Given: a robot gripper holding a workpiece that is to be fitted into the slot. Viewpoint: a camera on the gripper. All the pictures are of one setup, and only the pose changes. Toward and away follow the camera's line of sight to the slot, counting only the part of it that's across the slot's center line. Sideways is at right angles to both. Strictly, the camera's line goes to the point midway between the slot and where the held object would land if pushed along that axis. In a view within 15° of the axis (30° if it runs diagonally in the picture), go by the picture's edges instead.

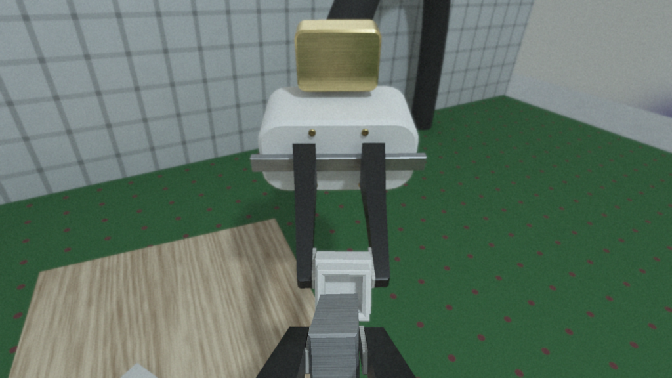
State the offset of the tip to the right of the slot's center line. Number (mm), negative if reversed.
-1.7
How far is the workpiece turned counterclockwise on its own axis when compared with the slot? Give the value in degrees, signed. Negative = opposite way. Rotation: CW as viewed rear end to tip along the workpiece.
3
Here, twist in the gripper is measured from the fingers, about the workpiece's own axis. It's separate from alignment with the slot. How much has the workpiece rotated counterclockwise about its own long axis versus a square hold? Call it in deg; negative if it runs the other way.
3
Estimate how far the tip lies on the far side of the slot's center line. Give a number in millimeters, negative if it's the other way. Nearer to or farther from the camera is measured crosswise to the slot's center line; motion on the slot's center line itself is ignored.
0.9

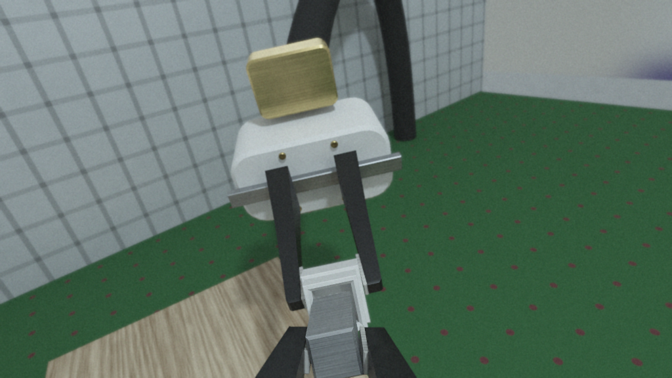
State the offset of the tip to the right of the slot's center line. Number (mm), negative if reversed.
0.1
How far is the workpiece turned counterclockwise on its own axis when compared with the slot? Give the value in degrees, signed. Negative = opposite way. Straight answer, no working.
0
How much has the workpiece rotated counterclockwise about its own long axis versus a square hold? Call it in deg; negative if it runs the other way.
12
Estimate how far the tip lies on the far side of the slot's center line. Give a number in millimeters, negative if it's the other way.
0.3

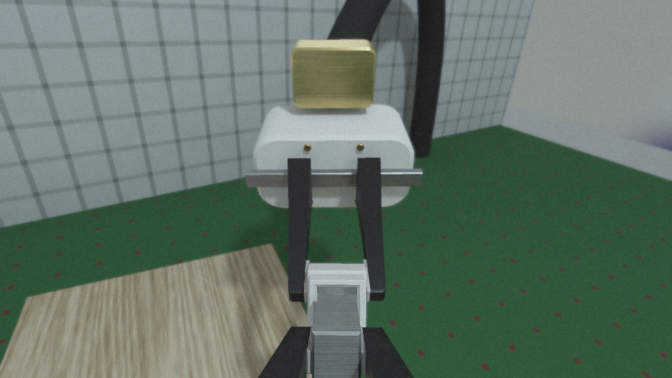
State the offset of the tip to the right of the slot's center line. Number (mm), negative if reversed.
0.0
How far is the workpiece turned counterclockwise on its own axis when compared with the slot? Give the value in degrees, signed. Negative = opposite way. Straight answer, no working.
0
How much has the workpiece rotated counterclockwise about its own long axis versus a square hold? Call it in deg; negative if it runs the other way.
0
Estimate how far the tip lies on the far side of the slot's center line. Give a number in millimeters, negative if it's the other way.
0.0

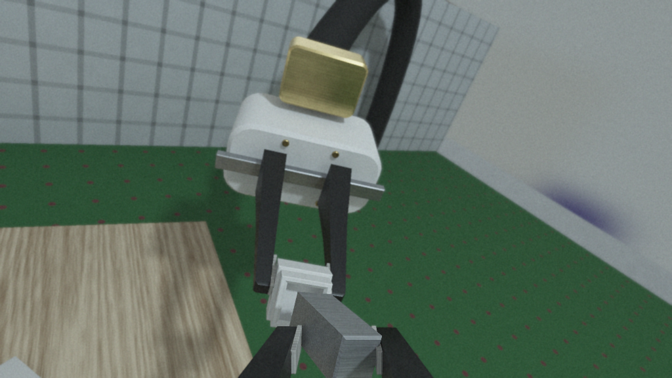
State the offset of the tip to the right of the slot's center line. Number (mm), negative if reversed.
2.4
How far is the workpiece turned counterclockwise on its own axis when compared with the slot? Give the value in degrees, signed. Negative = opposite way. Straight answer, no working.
-1
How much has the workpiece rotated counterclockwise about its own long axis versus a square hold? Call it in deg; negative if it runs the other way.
-15
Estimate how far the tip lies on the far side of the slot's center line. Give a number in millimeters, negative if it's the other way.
-4.1

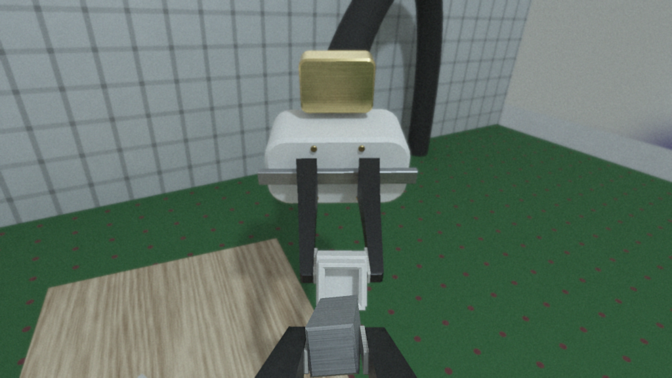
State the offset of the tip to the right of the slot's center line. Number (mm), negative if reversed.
-0.7
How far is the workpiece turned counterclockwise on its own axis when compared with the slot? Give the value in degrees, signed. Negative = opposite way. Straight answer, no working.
7
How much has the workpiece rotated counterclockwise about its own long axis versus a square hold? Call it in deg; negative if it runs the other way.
7
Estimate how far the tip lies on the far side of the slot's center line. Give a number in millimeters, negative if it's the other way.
1.9

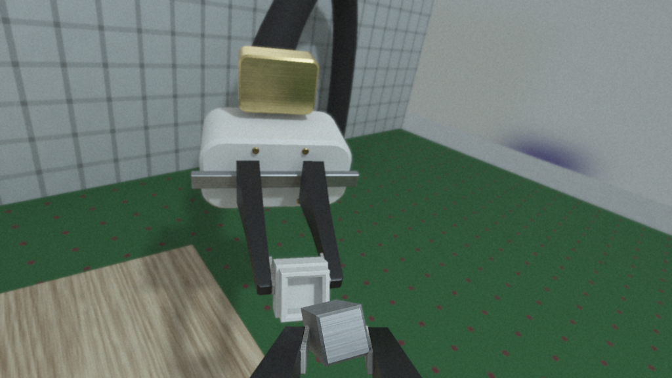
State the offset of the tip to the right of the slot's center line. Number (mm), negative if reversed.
0.4
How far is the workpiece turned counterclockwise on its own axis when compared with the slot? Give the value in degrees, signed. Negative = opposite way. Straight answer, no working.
8
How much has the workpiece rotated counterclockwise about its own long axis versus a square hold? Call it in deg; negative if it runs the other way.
12
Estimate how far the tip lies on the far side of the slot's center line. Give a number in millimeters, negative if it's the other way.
2.9

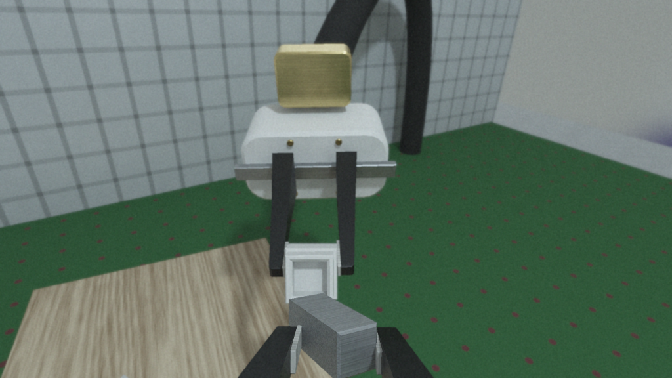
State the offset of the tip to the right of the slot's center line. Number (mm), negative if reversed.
2.0
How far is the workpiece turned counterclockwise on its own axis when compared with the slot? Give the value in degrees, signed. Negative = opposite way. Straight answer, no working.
-1
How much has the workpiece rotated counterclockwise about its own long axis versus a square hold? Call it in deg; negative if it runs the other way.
0
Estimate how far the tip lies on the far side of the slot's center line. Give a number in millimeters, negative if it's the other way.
5.2

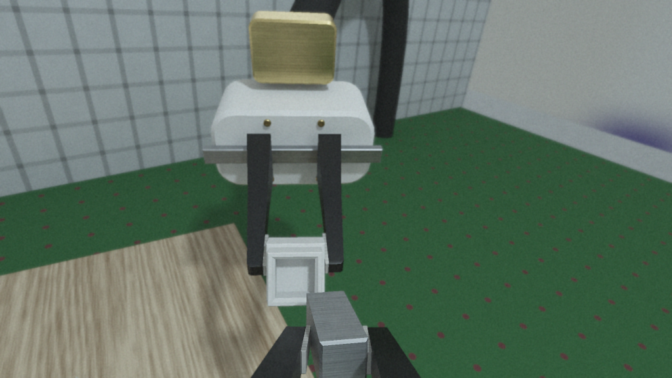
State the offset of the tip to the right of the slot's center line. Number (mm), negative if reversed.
11.5
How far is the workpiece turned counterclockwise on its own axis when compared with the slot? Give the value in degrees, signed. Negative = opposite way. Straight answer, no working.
0
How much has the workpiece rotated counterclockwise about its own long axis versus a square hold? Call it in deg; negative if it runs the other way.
-1
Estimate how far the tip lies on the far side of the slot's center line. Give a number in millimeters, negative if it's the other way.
9.6
